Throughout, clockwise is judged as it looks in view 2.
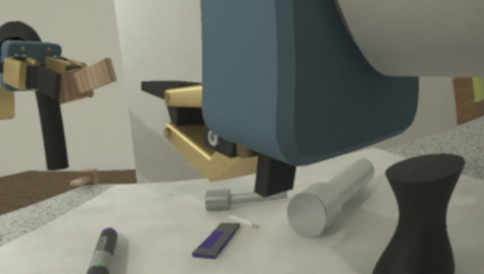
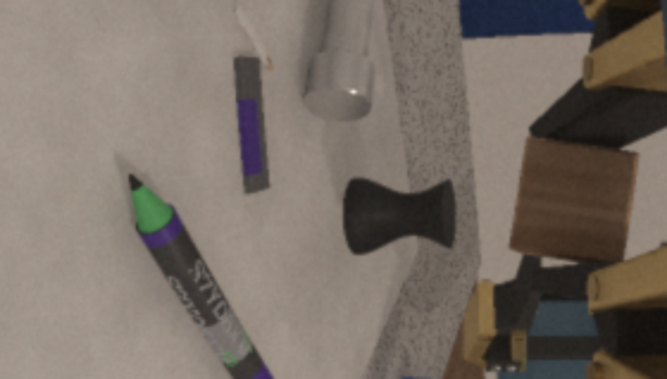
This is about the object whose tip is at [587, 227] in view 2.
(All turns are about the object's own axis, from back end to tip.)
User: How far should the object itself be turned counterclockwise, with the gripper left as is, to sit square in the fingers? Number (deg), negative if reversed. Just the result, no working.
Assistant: 10
